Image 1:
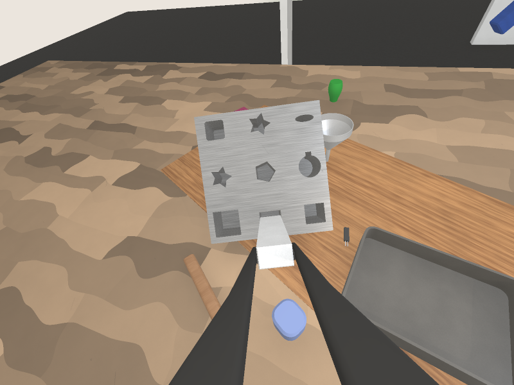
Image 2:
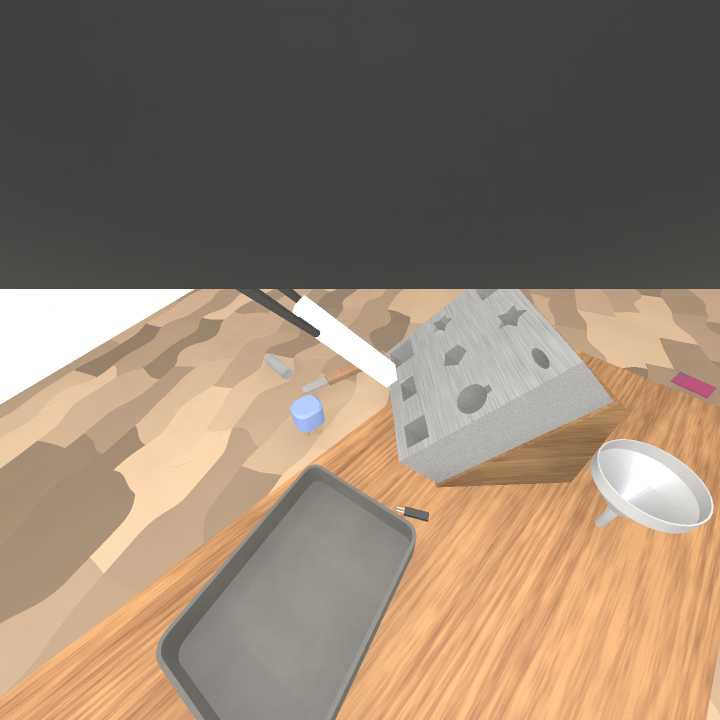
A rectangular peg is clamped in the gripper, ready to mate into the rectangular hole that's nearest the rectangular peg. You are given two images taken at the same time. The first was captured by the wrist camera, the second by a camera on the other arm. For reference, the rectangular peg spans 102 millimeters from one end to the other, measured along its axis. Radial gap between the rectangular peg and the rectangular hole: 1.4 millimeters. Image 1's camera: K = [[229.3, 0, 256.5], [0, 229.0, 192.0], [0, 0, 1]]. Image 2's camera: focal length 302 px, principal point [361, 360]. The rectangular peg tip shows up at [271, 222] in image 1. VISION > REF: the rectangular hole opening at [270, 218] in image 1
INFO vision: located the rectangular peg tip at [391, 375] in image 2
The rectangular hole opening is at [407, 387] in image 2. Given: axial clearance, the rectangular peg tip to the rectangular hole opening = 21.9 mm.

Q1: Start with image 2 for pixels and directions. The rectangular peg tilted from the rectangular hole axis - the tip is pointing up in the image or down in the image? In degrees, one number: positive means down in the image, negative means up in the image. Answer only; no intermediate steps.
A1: 0
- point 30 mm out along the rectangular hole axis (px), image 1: [271, 224]
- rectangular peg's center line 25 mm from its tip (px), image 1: [271, 227]
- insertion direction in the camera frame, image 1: [0.04, -0.06, 1.00]
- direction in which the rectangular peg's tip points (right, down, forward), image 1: [0.04, -0.06, 1.00]
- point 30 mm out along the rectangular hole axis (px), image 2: [385, 371]
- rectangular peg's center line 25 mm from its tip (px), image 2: [371, 361]
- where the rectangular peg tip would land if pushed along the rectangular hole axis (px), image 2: [407, 387]
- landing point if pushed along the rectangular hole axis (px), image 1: [270, 218]
